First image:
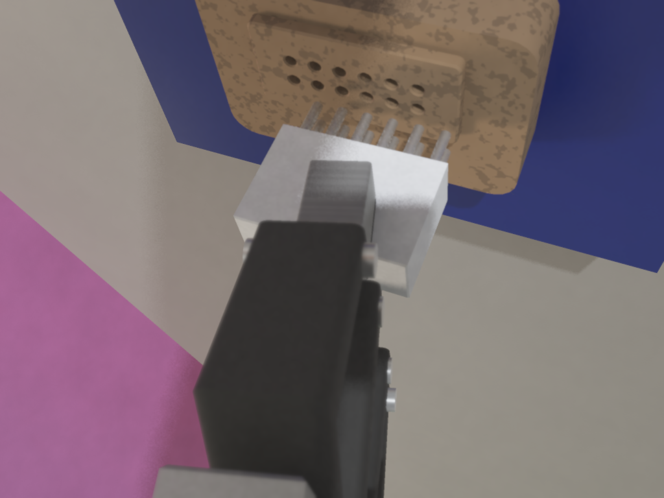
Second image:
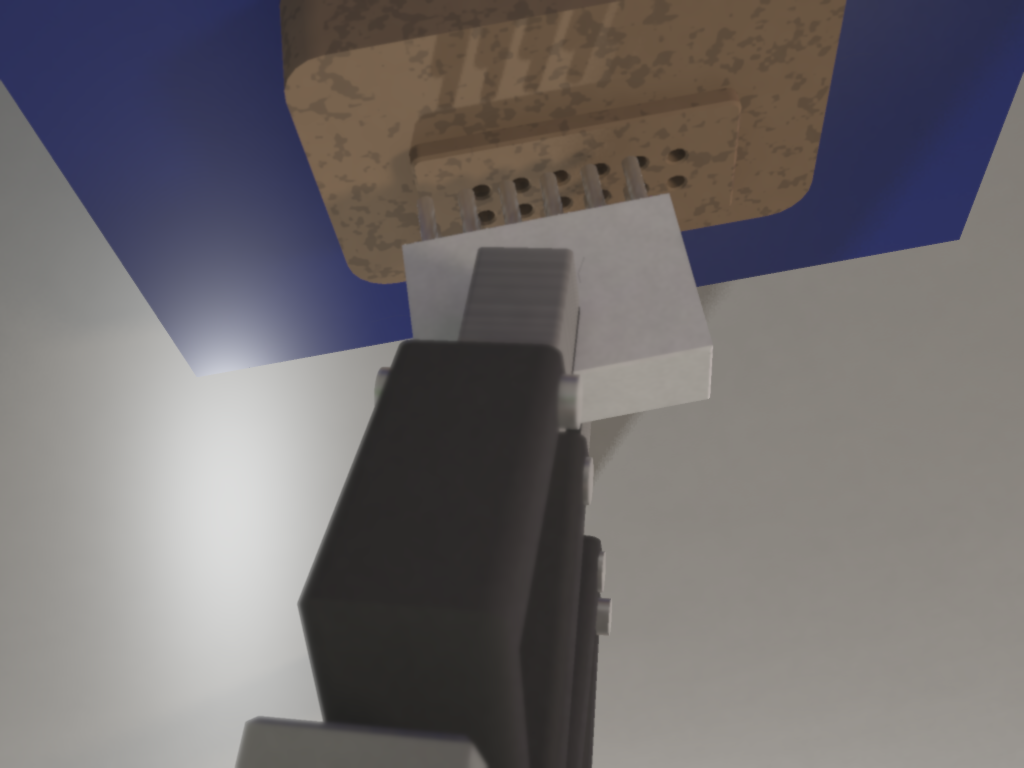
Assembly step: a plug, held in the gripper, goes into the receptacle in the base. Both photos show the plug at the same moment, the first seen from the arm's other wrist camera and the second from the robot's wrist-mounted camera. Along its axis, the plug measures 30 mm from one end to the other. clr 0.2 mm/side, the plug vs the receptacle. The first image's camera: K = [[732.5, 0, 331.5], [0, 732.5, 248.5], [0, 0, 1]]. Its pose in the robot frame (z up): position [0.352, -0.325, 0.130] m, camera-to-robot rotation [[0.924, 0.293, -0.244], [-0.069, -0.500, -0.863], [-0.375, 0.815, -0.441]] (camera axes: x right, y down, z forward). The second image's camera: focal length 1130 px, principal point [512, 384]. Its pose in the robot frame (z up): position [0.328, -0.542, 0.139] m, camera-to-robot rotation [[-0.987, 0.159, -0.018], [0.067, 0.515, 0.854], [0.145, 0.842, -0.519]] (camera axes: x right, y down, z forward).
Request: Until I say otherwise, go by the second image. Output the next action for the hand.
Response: Shift the plug 6.5 mm to the right and 5.7 mm away from the viewer. Then push it straight in.

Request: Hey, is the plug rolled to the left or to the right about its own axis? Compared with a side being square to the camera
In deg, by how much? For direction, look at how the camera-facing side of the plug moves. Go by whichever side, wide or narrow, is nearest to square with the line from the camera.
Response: 1 degree right

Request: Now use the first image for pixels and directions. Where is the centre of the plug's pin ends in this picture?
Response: [381, 128]

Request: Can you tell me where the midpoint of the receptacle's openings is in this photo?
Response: [353, 85]

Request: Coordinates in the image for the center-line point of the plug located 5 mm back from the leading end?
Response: [372, 148]

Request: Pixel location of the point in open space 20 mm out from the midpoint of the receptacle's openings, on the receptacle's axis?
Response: [312, 166]

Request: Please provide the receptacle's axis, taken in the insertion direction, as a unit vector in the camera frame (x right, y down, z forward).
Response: [0.38, -0.82, 0.44]

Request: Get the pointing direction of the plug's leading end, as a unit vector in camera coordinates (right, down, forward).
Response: [0.38, -0.82, 0.44]

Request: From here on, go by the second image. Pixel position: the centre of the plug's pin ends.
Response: [529, 195]

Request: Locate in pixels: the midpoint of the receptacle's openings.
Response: [580, 187]

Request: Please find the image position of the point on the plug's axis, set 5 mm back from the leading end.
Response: [535, 226]

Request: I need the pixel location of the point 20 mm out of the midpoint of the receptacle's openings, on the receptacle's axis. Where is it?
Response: [609, 312]

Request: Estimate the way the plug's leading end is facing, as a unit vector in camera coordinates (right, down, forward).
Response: [-0.15, -0.84, 0.52]

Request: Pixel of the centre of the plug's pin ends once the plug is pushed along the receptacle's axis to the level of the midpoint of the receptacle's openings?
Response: [524, 170]

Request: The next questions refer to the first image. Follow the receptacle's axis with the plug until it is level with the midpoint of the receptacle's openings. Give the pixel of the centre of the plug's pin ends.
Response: [388, 112]

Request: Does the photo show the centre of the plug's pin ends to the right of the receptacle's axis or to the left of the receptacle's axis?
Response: Right

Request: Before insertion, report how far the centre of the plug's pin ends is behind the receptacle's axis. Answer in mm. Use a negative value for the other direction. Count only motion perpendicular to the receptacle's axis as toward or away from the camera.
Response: 2.5
